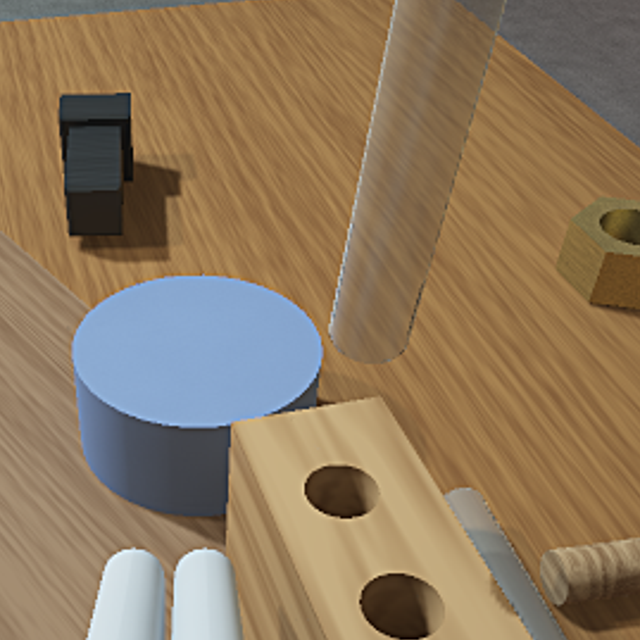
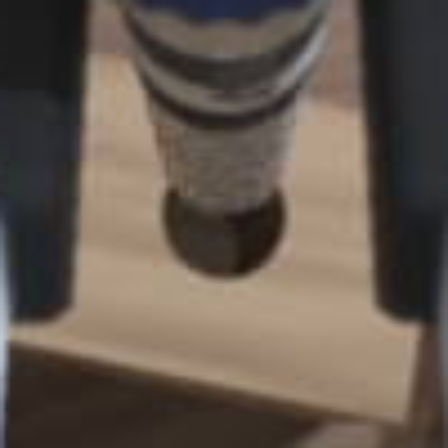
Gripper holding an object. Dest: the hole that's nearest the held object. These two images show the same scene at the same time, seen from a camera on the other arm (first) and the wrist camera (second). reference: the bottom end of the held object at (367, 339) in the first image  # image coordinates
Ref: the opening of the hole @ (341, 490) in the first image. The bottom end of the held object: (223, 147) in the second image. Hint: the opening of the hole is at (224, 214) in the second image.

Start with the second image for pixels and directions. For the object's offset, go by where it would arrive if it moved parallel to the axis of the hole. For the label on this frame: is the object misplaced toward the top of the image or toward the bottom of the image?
Top
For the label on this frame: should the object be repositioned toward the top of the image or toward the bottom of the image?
Bottom
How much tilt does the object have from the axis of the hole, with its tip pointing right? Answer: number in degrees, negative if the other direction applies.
+5.5
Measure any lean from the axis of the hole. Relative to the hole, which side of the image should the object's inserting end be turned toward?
Left
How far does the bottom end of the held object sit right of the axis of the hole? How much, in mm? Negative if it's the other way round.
-3.2
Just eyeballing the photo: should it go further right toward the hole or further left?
It should go further right.
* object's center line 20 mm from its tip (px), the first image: (398, 214)
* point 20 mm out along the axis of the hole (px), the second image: (245, 194)
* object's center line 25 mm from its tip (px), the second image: (223, 105)
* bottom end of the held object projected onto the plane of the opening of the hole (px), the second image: (191, 189)
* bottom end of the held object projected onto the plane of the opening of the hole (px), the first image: (339, 508)
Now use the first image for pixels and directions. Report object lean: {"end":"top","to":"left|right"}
{"end":"top","to":"right"}
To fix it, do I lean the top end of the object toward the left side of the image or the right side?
Left side
